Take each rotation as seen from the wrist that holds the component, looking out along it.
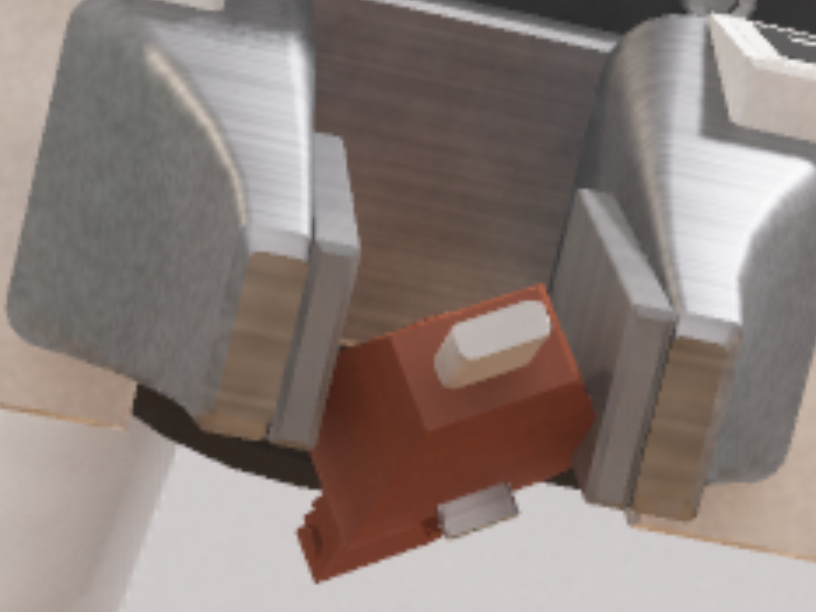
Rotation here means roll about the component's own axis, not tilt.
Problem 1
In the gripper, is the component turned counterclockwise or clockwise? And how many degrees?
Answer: Clockwise, 30 degrees
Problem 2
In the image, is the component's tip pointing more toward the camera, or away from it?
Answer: Toward
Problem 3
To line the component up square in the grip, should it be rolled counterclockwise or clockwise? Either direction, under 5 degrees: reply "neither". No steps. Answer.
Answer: Counterclockwise
